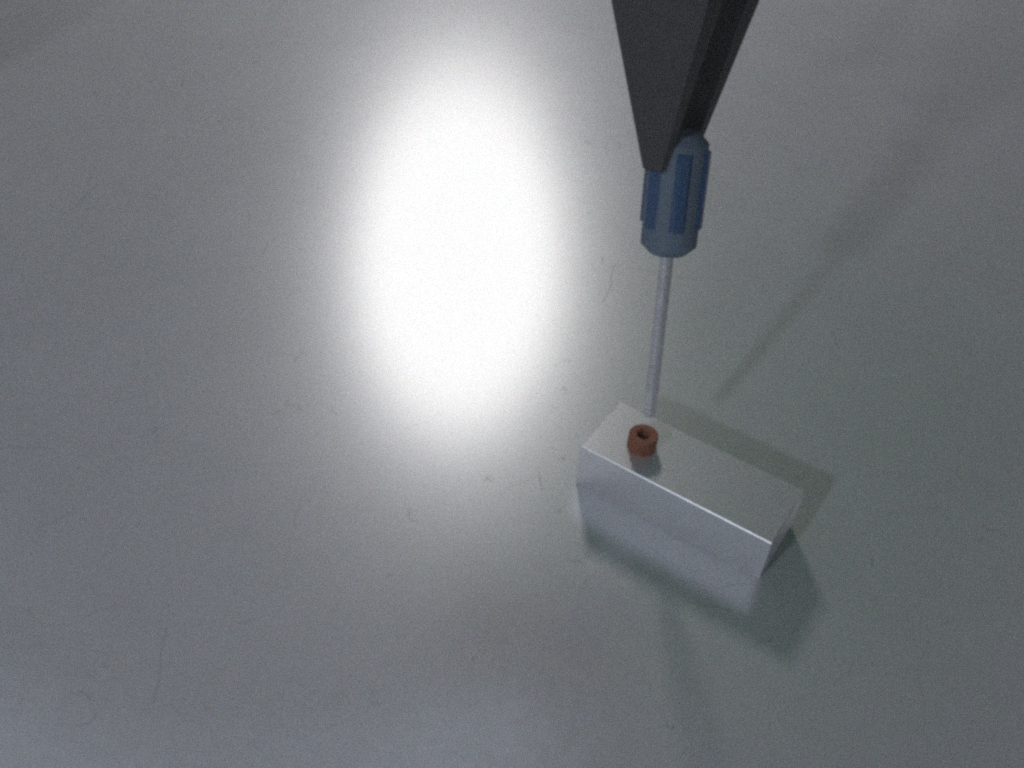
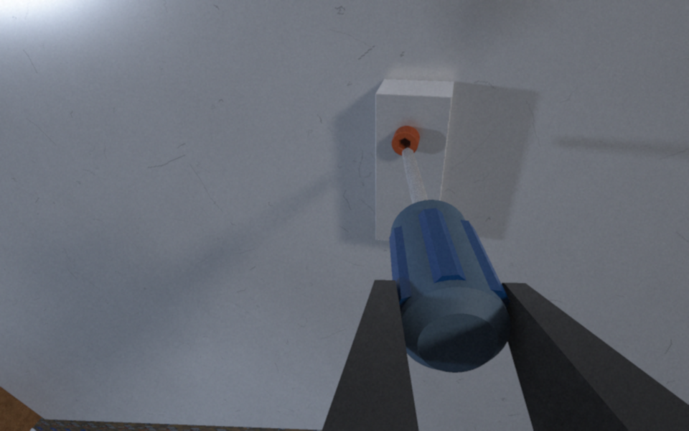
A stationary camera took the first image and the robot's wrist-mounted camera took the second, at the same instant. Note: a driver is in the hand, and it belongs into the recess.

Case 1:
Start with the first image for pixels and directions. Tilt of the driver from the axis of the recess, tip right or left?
right
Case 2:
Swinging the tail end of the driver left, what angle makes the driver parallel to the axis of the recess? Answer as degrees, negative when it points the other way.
-5
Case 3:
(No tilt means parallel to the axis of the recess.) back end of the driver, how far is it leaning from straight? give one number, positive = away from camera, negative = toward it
+14°
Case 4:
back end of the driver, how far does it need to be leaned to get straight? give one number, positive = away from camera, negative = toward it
-14°
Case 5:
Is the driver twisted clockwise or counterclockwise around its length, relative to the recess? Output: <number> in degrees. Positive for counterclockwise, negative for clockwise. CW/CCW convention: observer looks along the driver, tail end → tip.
0
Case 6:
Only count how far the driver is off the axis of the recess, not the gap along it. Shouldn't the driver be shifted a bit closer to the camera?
Yes
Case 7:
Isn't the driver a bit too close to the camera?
No
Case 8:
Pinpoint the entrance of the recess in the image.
[643, 433]
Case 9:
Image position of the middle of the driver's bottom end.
[649, 415]
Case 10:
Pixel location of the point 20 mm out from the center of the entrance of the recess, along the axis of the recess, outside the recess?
[651, 395]
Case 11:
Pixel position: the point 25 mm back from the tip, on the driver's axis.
[655, 355]
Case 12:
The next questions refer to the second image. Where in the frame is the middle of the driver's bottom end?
[407, 153]
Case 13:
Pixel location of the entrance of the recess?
[404, 144]
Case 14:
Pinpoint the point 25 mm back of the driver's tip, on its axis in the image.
[413, 174]
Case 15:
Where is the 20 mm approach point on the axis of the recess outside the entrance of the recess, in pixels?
[397, 166]
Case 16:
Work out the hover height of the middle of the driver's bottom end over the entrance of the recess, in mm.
8.0
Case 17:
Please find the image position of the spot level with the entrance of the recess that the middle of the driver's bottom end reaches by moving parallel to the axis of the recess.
[410, 144]
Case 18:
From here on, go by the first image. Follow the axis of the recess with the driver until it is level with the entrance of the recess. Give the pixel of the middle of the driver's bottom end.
[646, 430]
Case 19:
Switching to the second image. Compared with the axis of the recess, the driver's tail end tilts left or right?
right
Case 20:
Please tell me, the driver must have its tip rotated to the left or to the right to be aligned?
To the right.
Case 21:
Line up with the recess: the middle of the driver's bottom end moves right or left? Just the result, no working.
left
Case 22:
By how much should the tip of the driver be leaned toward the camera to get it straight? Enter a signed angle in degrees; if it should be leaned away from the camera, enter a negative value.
12°
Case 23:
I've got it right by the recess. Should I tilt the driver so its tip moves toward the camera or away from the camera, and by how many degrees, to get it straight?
Tip toward the camera, 12°
